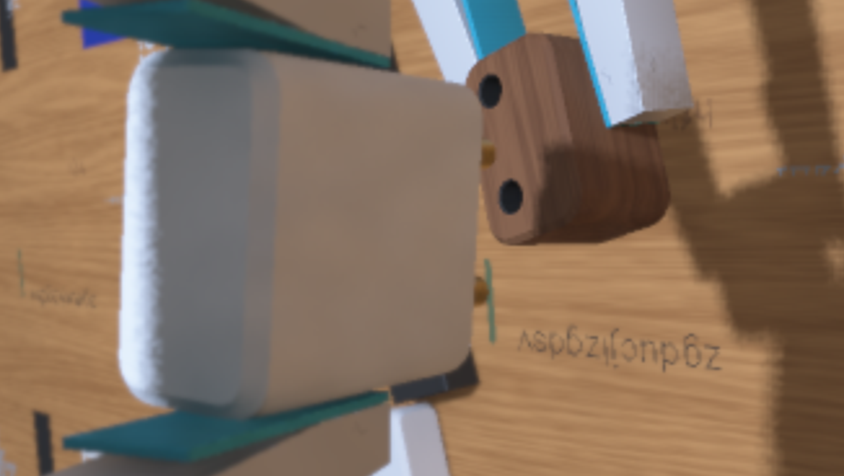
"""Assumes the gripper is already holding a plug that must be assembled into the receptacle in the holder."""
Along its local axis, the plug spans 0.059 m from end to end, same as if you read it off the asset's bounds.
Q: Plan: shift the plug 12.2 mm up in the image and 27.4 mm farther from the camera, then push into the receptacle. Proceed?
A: Not yet. Swing the plug's back end 18.5° farther from the camera, pivoting on its tip. Roll it 19.5° counterclockwise, as seen from its back end. Then make that move, and guide it straight in.
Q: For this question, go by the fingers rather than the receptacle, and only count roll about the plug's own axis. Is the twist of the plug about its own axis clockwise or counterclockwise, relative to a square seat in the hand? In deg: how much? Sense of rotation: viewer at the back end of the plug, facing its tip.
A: 4.1° clockwise
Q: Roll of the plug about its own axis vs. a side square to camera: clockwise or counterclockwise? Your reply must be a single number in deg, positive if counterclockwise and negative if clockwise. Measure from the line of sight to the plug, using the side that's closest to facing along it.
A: -5.6
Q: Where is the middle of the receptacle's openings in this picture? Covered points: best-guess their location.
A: (500, 143)
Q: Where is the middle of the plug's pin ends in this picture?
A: (480, 222)
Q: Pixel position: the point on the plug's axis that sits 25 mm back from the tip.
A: (379, 226)
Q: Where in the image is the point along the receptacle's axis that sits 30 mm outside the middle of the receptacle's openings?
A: (358, 135)
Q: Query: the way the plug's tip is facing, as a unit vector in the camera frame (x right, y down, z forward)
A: [0.55, -0.02, 0.84]
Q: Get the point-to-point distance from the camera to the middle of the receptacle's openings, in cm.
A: 20.6 cm
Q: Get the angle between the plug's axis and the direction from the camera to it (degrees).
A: 29.1
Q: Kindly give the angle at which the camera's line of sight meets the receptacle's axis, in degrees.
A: 46.8
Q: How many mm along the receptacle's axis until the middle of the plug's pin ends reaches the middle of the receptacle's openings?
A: 28.9 mm
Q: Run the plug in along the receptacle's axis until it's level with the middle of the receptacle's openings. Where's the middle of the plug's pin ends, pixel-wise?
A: (620, 223)
